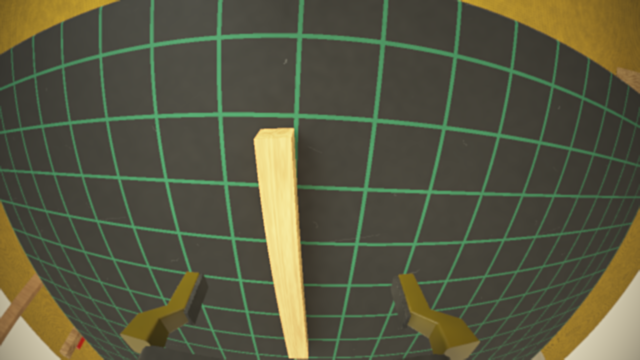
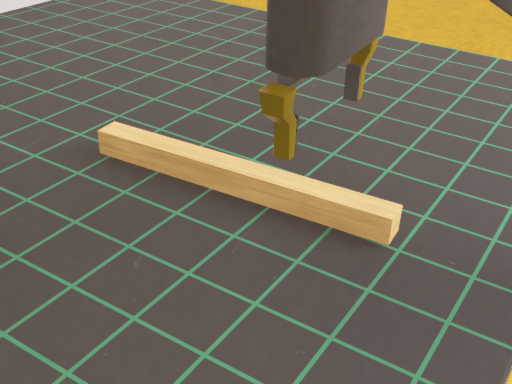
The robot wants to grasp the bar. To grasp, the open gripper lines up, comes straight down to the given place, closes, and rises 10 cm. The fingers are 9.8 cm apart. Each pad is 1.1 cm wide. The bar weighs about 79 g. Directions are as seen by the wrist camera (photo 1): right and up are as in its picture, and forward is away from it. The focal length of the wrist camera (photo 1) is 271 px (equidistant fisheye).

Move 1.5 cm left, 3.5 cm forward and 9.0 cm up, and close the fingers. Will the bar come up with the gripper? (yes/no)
no

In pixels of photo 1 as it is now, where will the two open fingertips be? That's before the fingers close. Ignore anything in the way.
[204, 124] and [355, 120]

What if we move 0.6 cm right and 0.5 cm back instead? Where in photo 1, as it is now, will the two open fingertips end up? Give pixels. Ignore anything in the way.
[212, 284] and [404, 284]

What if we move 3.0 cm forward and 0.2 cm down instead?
[225, 267] and [379, 268]
